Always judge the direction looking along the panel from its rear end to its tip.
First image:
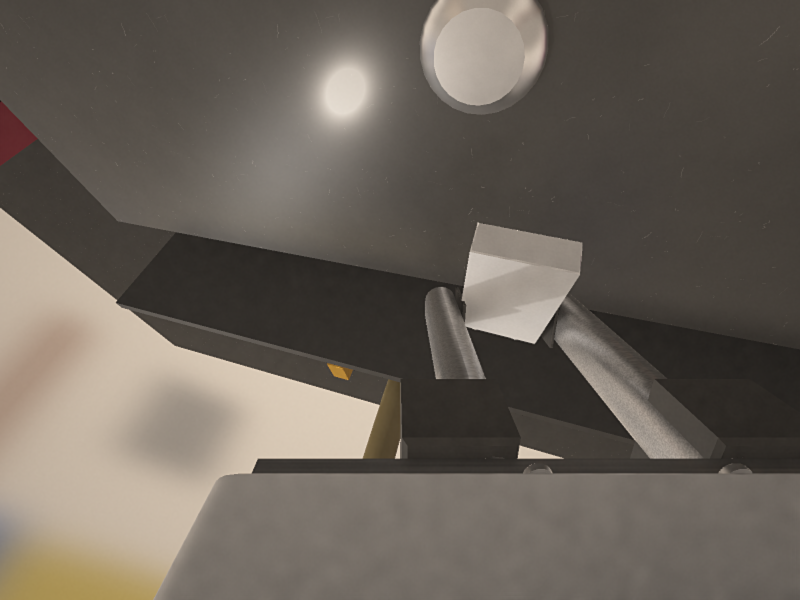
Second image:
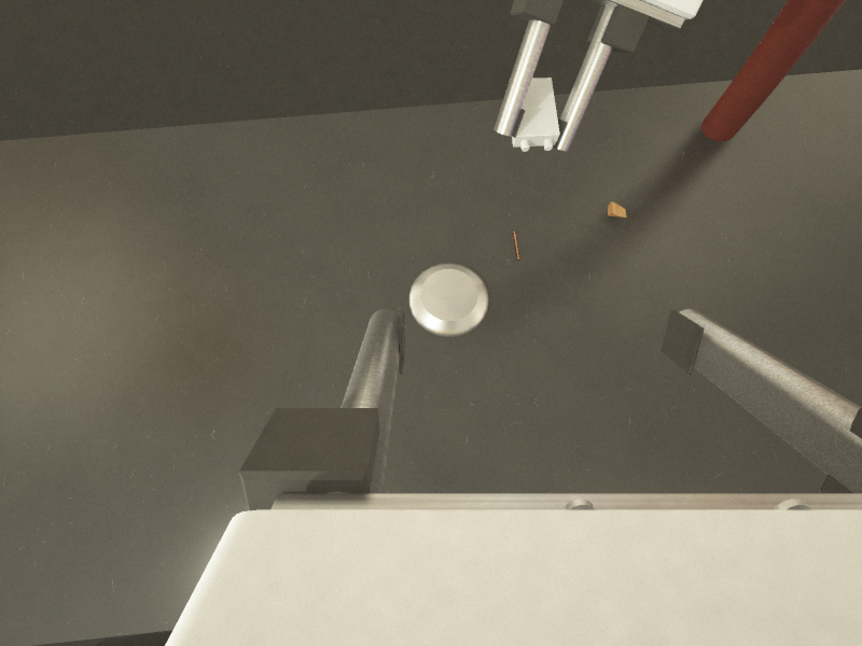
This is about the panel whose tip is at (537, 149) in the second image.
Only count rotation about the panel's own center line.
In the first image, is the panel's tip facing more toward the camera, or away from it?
away

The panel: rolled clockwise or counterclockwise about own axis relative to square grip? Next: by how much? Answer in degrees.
17.7° clockwise

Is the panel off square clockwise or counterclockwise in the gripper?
clockwise
